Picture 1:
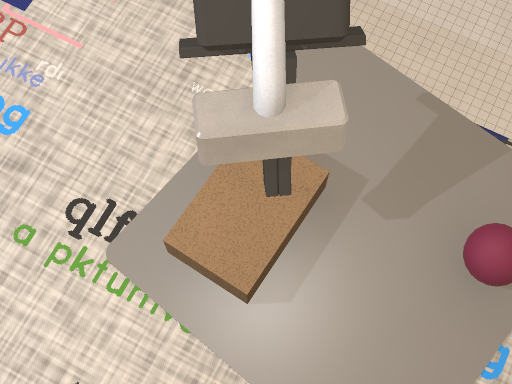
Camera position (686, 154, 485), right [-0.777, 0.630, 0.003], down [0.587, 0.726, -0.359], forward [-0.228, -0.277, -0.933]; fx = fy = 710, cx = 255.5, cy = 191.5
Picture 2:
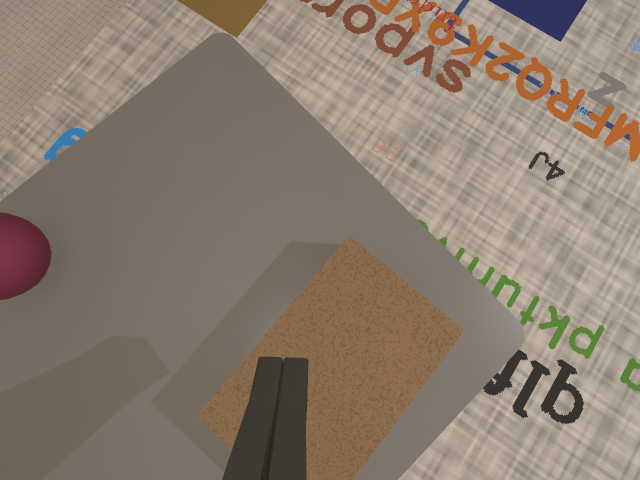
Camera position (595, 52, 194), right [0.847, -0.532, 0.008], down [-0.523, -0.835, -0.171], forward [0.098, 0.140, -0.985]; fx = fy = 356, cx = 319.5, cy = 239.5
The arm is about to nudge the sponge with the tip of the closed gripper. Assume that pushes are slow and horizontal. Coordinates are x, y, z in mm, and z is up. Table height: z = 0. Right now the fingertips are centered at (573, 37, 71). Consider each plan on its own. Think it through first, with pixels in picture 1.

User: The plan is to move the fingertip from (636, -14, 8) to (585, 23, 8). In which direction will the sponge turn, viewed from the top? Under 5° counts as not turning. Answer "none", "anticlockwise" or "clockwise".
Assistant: Center of mass: (247, 212)
Path: (160, 219) to (248, 214)
The line of the push goes through the center of mass.
The fingertip meets that side 37° from head-on, so it slides along it, and the force ends up right of the center of mass.
That turns it counterclockwise.
Answer: anticlockwise

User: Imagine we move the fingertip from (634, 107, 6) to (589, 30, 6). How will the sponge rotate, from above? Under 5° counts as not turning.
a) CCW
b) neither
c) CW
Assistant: Center of mass: (247, 212)
Path: (271, 353) to (251, 227)
Looking along the push, its line passes 1 mm right of the center of mass.
The fingertip meets that side 48° from head-on, so it slides along it, and the force ends up left of the center of mass.
That turns it clockwise.
Answer: c

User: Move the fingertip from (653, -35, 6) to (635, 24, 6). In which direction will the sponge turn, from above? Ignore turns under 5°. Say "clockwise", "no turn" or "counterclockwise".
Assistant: Center of mass: (247, 212)
Path: (123, 213) to (193, 259)
Looking along the push, its line passes 47 mm right of the center of mass.
Pushing on the right turns it counterclockwise.
Answer: counterclockwise

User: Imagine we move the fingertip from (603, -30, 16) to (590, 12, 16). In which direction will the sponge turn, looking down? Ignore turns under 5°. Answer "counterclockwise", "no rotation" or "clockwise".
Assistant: Center of mass: (247, 212)
Path: (182, 172) to (233, 204)
Looking along the push, its line passes 1 mm right of the center of mass.
That leaves almost no lever to turn it.
Answer: no rotation

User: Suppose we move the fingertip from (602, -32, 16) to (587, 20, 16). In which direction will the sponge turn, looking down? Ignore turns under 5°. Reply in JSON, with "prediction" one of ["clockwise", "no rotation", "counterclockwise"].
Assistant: Center of mass: (247, 212)
Path: (182, 169) to (244, 210)
The line of the push goes through the center of mass.
That leaves almost no lever to turn it.
Answer: {"prediction": "no rotation"}

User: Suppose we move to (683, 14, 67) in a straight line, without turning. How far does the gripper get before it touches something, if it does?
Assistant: Path of the gripper's tip: (277, 187) to (112, 269)
Height above the table: 71 mm to 67 mm
Nothing is in the way.
Answer: All the way

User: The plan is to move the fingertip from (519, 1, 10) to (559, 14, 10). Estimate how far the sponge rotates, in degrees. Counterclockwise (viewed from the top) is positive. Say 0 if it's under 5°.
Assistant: Center of mass: (247, 212)
Path: (299, 140) to (268, 184)
The line of the push goes through the center of mass.
That leaves almost no lever to turn it.
Answer: 0

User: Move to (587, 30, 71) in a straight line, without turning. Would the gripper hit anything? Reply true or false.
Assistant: Path of the gripper's tip: (277, 187) to (253, 192)
Height above the table: 71 mm to 71 mm
Nothing is in the way.
Answer: false
